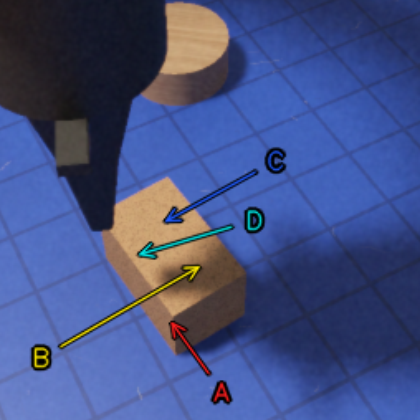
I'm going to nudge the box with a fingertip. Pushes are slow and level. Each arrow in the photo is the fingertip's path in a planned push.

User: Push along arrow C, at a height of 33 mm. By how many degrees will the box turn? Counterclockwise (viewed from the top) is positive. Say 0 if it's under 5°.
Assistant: 22

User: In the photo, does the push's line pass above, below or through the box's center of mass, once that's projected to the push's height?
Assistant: Above it

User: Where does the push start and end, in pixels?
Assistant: From (255, 172) to (166, 220)
